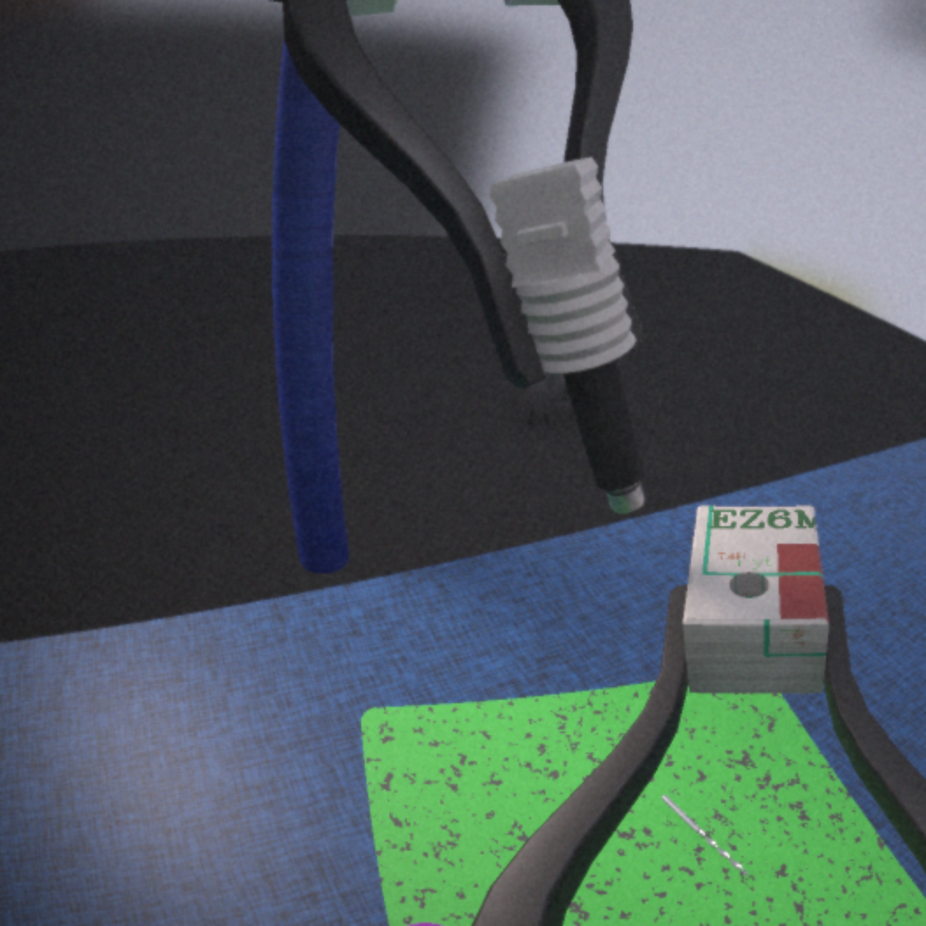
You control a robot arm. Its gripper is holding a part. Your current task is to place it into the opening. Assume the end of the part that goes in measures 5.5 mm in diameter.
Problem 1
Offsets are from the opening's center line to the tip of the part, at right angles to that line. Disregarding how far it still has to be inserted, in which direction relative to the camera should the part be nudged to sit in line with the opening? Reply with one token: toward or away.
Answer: toward
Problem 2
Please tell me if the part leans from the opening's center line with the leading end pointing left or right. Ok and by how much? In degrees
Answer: 8.5° right
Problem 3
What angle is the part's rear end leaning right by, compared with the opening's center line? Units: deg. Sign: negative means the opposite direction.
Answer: -8.5
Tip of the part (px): [627, 502]
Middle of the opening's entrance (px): [749, 584]
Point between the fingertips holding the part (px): [580, 367]
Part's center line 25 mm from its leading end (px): [586, 355]
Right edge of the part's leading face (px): [645, 499]
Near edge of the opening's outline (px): [751, 597]
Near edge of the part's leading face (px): [627, 513]
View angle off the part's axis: 57.6°
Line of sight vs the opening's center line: 49.5°
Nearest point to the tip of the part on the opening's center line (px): [748, 533]
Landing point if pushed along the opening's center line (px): [633, 552]
